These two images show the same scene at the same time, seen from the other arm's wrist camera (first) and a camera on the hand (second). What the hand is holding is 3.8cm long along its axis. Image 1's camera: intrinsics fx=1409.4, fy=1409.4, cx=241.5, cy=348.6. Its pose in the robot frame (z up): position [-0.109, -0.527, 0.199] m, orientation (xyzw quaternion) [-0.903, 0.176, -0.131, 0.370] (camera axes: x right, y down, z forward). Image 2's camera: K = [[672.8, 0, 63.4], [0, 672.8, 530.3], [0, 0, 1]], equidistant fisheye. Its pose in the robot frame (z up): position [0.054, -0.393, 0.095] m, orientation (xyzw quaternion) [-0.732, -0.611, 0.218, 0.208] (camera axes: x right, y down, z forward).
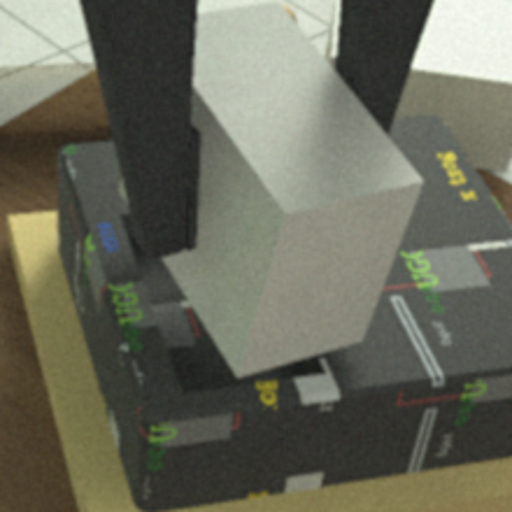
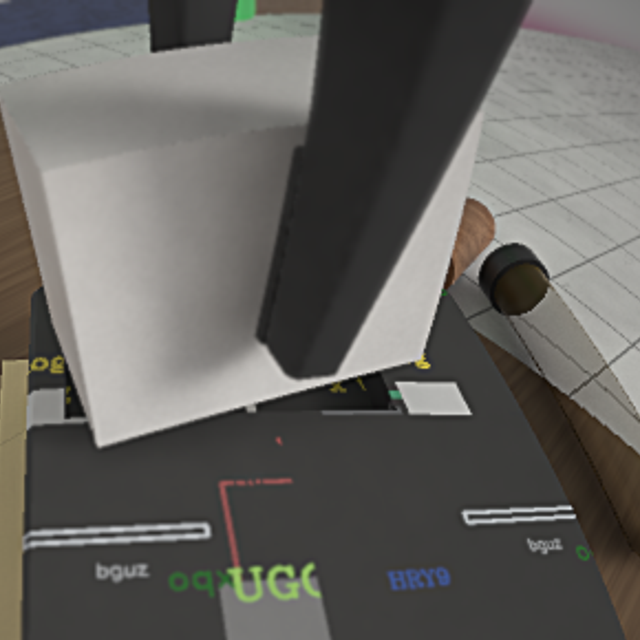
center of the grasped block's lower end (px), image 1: (237, 263)
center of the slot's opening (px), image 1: (218, 290)
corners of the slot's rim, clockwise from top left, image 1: (119, 214), (248, 202), (326, 373), (182, 393)
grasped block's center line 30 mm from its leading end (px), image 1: (271, 135)
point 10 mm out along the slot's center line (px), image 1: (223, 247)
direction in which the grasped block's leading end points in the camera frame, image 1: [-0.19, 0.65, 0.74]
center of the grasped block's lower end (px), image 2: (235, 336)
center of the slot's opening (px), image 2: (223, 351)
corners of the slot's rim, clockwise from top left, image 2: (62, 306), (346, 302), (397, 410), (64, 419)
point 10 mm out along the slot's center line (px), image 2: (230, 296)
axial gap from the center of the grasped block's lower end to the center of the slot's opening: 0.54 cm
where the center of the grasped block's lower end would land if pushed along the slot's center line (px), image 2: (230, 365)
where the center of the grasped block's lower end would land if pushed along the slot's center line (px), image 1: (234, 286)

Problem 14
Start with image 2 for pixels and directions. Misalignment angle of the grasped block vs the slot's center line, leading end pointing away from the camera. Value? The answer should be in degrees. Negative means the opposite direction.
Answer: +5

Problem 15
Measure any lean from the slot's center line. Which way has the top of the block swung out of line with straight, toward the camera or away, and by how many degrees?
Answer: Toward the camera, 5°

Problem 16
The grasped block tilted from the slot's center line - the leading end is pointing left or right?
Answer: right

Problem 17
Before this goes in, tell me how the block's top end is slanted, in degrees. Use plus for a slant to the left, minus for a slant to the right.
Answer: +4°

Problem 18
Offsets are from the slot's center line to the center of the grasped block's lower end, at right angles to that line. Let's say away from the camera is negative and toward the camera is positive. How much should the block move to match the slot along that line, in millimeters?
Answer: -2.9 mm

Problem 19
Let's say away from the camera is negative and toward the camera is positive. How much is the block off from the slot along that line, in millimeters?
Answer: +2.9 mm

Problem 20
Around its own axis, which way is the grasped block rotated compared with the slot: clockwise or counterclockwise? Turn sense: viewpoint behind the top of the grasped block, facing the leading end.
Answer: counterclockwise
